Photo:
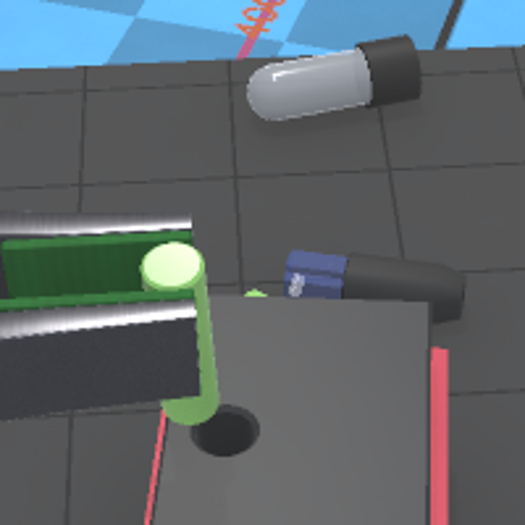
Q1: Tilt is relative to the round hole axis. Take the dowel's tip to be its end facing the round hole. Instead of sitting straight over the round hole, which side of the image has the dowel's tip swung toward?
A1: Right
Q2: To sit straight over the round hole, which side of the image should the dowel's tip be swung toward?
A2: Left
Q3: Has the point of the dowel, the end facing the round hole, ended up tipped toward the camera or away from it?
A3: Away from it
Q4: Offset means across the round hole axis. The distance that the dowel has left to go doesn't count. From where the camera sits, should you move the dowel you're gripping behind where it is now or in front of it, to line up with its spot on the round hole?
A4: In front
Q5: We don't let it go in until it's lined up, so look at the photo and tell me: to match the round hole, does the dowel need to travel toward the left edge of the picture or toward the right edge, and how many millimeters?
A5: Toward the right edge, 6 mm
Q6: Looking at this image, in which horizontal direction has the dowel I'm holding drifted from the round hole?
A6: To the left.
